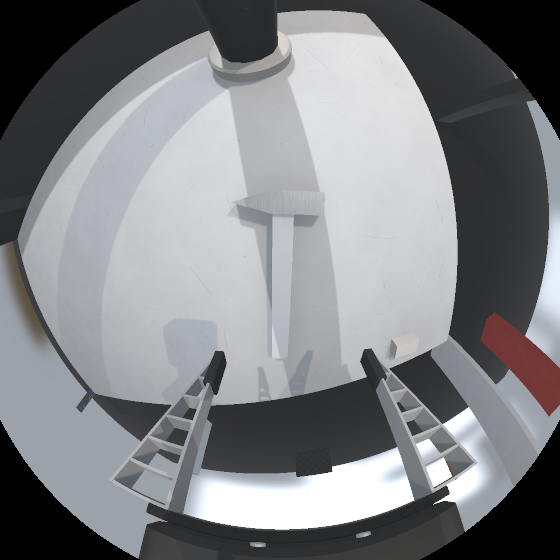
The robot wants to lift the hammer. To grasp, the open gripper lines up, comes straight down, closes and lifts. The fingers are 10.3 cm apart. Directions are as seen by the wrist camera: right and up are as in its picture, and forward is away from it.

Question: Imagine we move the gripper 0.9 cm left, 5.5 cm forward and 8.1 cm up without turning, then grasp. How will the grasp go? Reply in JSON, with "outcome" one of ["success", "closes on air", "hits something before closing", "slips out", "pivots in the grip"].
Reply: {"outcome": "success"}

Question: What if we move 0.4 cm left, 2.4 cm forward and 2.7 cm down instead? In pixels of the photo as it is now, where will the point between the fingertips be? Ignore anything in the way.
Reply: [287, 376]

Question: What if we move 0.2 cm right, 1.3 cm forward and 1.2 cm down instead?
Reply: [295, 367]
